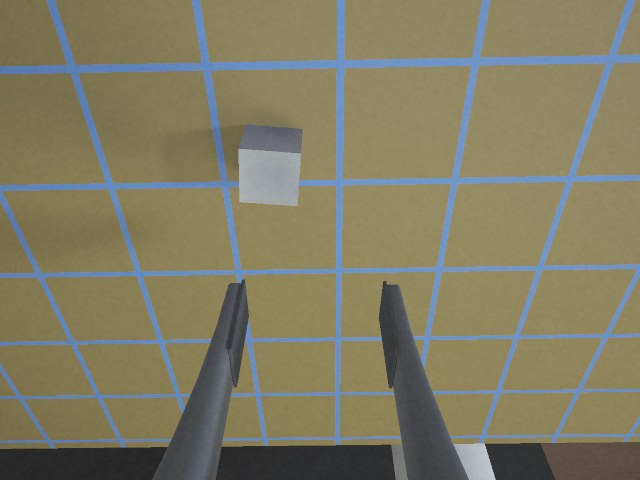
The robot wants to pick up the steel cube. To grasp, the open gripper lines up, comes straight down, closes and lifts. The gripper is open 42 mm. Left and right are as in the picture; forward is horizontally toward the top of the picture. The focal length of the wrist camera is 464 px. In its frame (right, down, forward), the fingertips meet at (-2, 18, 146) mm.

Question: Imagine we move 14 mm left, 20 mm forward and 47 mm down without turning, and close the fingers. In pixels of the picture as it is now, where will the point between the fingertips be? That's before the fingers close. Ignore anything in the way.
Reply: (276, 172)

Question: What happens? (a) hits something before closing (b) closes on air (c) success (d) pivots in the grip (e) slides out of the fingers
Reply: c
